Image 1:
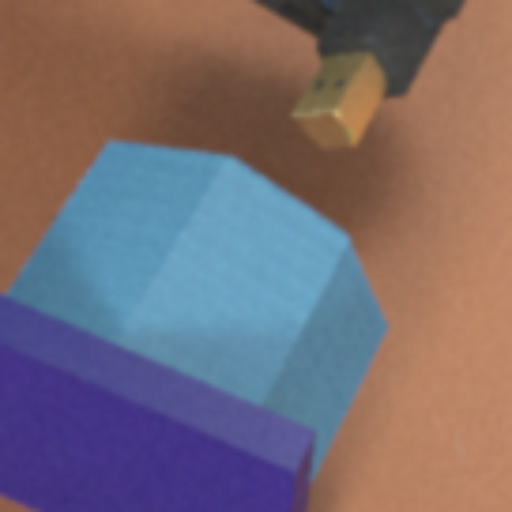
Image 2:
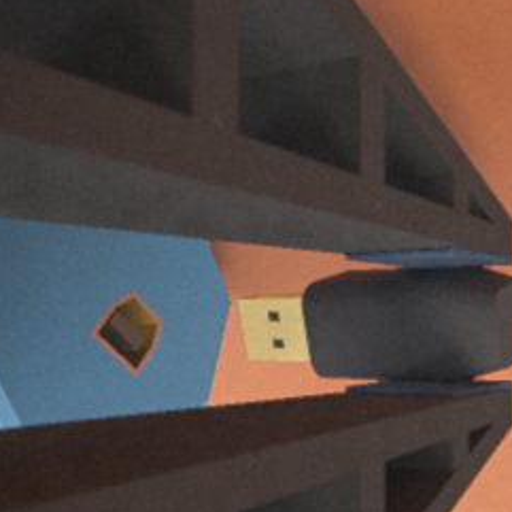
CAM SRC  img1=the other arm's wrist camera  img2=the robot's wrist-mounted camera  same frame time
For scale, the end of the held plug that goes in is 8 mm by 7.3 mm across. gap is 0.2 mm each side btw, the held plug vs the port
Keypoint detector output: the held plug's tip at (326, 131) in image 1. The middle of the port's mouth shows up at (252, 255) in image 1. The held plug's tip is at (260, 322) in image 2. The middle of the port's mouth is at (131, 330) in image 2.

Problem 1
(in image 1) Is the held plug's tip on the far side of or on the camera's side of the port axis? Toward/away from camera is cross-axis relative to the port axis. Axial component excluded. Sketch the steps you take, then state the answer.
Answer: Image 1: tip at (326, 131), port at (252, 255)
Image 2: tip at (260, 322), port at (131, 330)
Let g be the gap along the axis, d the offset away from image 1's camera, and s the offset to the right in image 1
s ≈ 0.3 mm
In image 1 it looks 20.2 mm out along the axis: 0.88 g - 0.48 d = 20.2
In image 2 it looks -1.2 mm across the axis (down is positive): -0.91 d + 0.42 s = -1.2
Solving: g = 23.7 mm, d = 1.5 mm
Final answer: far side
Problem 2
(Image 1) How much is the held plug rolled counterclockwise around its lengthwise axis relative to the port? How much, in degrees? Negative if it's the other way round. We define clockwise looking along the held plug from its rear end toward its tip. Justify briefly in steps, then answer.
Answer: Across its tip, its midline runs from (313, 113) to (338, 149)
Matched to the port, that would run from (327, 115) to (324, 146)
So it's rolled about 36° clockwise
Final answer: -36
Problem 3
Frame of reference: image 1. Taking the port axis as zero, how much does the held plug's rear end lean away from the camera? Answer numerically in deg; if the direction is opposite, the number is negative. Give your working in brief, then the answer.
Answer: Tip at (326, 131)
20 mm back along its center line: (382, 33)
If it were straight, that would be at (382, 33)
The difference has a component of 0.0 px towards the camera
At about 4.2 px/mm, that's 0.0 / 4.2 = 0.0 mm
Its rear end leans asin(0.0 / 20) = 0° that way
Final answer: 0
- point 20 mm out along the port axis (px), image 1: (315, 144)
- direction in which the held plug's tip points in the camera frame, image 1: [-0.40, 0.75, -0.52]
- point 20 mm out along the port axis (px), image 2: (234, 331)
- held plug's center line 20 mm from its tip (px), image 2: (388, 322)
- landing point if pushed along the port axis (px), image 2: (136, 322)
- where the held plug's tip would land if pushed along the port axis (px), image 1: (252, 261)
